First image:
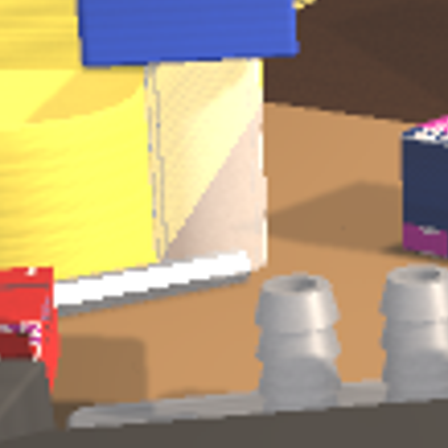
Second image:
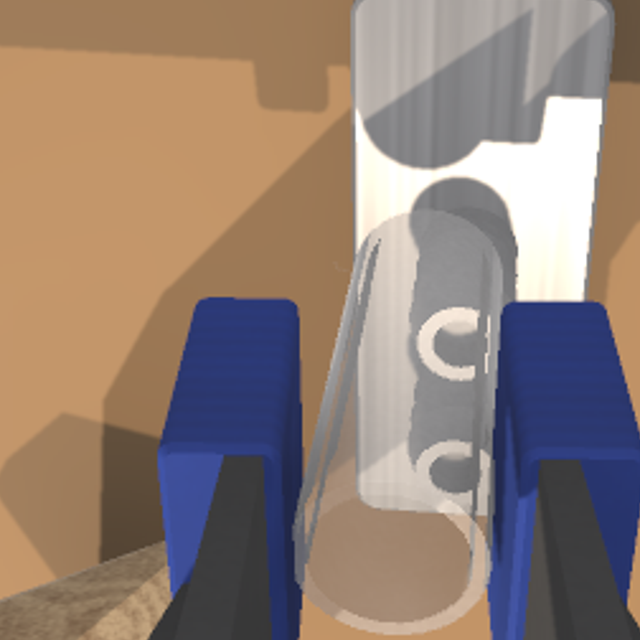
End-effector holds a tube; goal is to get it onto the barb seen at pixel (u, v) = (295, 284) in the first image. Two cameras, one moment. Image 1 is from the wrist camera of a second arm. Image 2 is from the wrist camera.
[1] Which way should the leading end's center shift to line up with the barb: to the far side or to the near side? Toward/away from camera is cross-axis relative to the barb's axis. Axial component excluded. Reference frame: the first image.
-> Far side
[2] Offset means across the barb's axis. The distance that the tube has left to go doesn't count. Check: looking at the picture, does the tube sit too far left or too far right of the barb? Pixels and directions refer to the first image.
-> Too far left
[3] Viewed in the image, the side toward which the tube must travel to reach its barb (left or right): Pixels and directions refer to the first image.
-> Right
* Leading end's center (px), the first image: (212, 262)
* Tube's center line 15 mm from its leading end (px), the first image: (206, 156)
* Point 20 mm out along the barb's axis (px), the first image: (289, 147)
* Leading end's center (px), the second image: (428, 275)
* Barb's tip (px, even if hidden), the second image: (460, 344)
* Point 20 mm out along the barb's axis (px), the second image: (450, 457)
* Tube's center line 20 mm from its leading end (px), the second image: (412, 388)
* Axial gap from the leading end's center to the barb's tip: 5.2 mm
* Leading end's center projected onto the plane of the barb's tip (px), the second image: (431, 250)
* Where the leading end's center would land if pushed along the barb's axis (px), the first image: (214, 298)
